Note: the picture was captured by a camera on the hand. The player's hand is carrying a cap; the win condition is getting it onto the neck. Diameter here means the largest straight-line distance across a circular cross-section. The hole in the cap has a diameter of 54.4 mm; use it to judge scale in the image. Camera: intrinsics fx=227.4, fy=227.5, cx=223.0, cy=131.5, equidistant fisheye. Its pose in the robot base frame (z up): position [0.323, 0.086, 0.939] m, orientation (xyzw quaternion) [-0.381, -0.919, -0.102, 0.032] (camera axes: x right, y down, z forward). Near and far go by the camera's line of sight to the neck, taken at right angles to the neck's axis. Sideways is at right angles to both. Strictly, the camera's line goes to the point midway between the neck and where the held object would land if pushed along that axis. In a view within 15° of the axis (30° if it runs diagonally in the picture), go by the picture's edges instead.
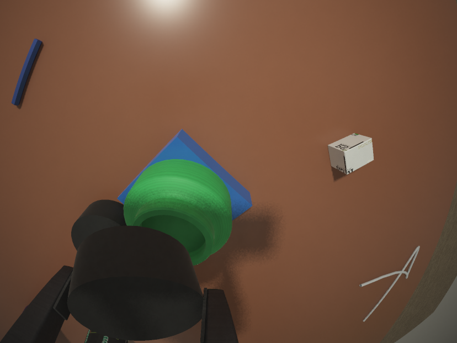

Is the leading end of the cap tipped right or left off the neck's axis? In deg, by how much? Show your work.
Leading end at (134, 268)
20 mm back along its center line: (136, 302)
If it were straight, that would be at (121, 301)
The difference has a component of 14.3 px right
At about 2.34 px/mm, that's 14.3 / 2.34 = 6.1 mm
Its tail end leans asin(6.1 / 20) = 18° that way, so its leading end points left
So: 18° left

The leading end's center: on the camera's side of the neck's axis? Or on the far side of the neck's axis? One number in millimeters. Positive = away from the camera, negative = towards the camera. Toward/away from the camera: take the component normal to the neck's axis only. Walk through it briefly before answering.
Leading end at (134, 268), neck at (170, 242)
Gap along the axis ≈ 32.5 mm
Pushed straight on, it lands at (150, 228)
Its miss has a component of 6.2 px towards the camera
Scale that way ≈ 1.11 px/mm
Offset = 6.2 / 1.11 = 5.6 mm
So: -5.6

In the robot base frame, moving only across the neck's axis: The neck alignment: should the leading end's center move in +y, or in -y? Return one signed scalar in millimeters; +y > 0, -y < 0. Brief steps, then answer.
Move right ≈ 14.5 mm, along [-0.41, 0.91, 0.08]
Move away from the camera ≈ 5.6 mm, along [0.89, 0.42, -0.17]
y: 14.5 × 0.91 + 5.6 × 0.42 = 15.5 mm
So: 15.5

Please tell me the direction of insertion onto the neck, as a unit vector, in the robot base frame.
[-0.19, 0.00, -0.98]

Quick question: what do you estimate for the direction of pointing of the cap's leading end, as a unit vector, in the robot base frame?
[0.05, -0.23, -0.97]

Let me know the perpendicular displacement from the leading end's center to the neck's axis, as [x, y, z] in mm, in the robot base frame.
[-0.9, 15.5, 0.2]

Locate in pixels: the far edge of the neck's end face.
(162, 264)

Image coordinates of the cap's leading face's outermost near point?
(142, 226)

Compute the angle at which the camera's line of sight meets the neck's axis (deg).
47

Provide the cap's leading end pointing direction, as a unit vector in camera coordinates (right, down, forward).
[-0.32, -0.28, 0.90]
